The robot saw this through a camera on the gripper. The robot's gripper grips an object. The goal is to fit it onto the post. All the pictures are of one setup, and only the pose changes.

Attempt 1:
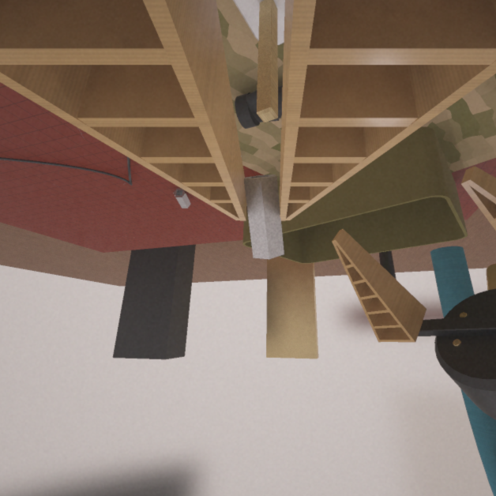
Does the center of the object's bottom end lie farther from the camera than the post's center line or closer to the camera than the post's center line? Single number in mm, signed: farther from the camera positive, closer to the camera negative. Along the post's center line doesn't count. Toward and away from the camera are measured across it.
2
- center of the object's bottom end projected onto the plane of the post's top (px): (261, 121)
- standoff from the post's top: 24 mm

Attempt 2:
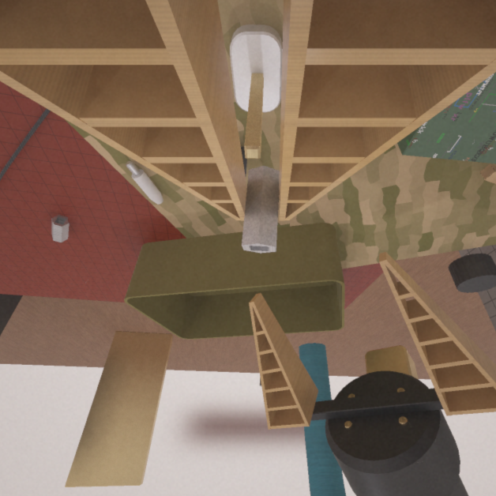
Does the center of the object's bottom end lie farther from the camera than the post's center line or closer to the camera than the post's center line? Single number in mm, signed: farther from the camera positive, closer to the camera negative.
1
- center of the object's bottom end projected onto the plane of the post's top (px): (265, 155)
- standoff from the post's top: 11 mm

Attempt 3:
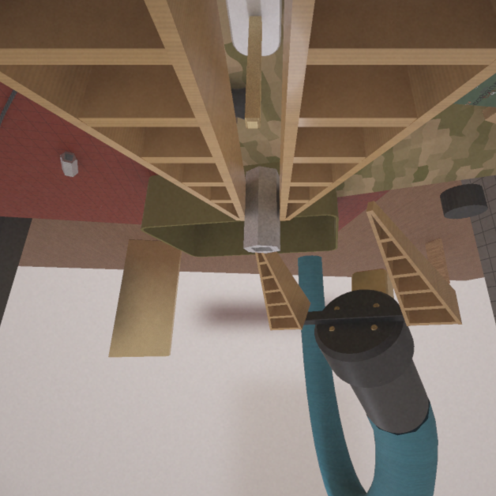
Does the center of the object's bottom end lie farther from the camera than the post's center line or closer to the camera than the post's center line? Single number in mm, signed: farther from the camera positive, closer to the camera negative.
-6
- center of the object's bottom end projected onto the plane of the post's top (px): (263, 116)
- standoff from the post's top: 27 mm

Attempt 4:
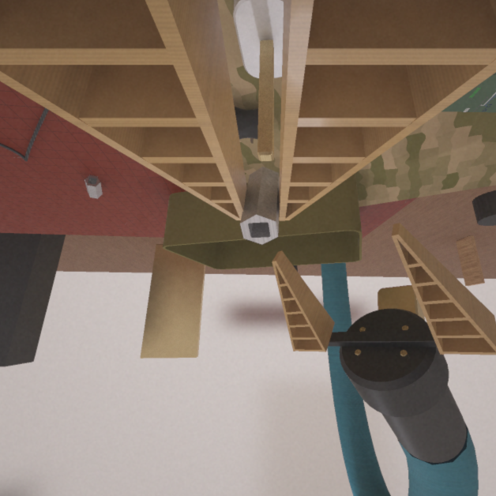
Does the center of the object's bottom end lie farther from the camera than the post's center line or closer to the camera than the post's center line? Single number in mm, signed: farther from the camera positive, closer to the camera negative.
2
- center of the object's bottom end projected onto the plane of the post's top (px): (265, 160)
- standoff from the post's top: 10 mm

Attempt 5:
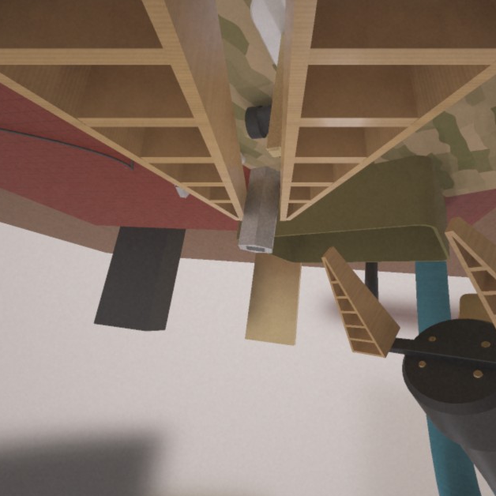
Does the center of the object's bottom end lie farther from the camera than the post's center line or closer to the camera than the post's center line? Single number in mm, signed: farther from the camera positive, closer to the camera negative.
-4
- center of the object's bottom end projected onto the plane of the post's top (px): (270, 147)
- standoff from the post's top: 12 mm

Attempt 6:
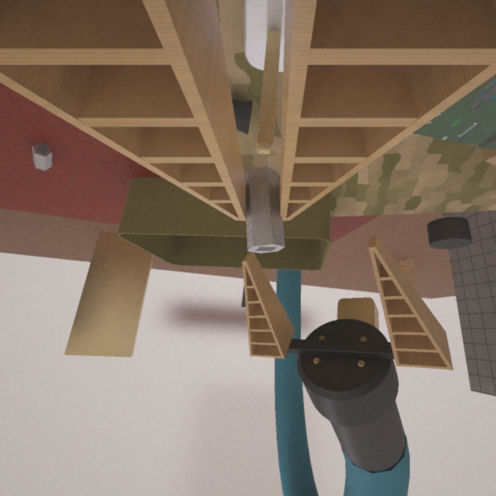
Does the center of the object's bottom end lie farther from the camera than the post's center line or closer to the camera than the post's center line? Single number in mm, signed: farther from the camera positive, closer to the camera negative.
2
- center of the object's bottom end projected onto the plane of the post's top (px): (262, 153)
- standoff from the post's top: 9 mm
